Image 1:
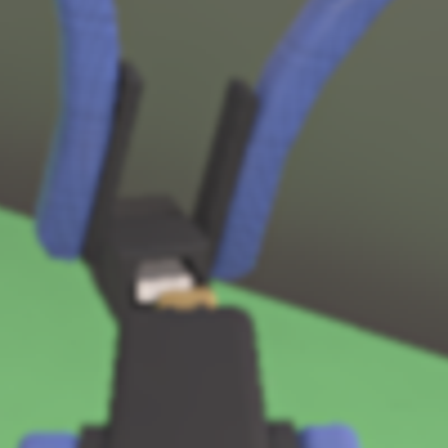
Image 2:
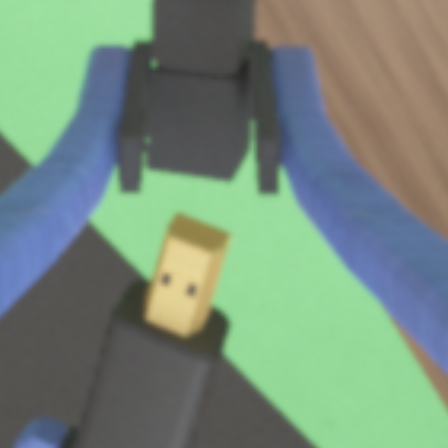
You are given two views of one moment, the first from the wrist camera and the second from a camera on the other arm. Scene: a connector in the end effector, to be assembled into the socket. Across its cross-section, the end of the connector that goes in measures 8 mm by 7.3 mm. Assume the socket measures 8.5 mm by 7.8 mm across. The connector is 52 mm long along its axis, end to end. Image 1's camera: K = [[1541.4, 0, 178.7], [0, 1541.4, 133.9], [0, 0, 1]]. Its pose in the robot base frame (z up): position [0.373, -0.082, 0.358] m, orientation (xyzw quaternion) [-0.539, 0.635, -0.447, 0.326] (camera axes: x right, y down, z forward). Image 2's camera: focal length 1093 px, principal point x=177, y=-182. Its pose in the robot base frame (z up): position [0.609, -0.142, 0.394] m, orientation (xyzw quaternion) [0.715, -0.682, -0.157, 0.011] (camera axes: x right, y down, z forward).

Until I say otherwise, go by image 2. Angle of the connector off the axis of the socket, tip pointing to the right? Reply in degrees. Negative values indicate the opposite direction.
13
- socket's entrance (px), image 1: x=167, y=291
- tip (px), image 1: x=186, y=319
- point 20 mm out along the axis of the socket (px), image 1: x=209, y=352
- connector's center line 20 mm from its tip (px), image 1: x=187, y=390
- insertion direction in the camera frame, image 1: [-0.24, -0.23, 0.94]
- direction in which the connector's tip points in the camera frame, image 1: [0.00, -0.25, 0.97]
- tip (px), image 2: x=197, y=232
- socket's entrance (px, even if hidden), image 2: x=199, y=162
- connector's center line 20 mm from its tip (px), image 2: x=157, y=368
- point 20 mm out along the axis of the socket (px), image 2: x=194, y=311
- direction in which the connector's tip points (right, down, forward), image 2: [0.26, -0.96, -0.13]
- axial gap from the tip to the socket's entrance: 9.4 mm
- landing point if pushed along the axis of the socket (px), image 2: x=200, y=162
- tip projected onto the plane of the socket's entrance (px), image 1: x=167, y=291
